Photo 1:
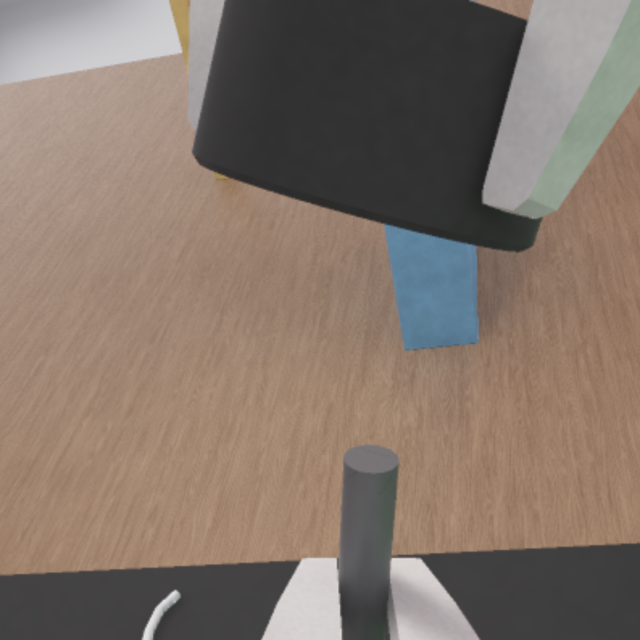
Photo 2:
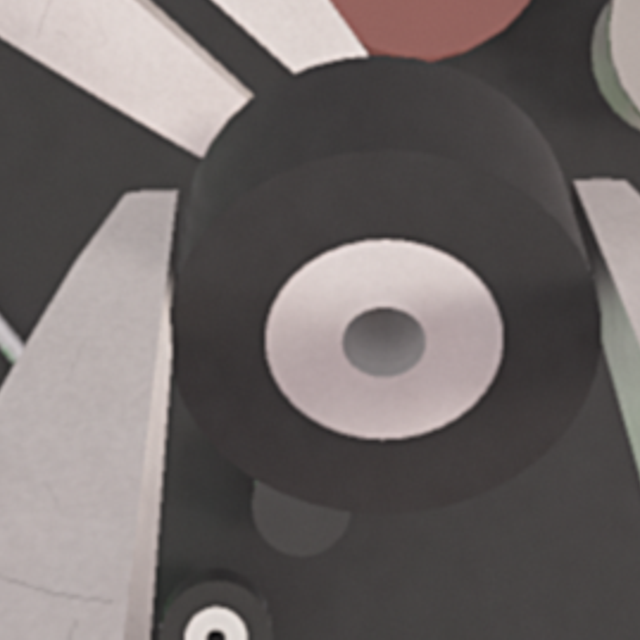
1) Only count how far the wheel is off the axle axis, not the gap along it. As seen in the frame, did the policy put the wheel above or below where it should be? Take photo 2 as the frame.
Above
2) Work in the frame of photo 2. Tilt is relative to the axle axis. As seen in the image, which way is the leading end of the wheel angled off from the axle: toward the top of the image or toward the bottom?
top
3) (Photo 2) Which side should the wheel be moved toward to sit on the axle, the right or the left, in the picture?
left
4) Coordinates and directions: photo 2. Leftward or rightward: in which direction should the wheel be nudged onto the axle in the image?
Leftward
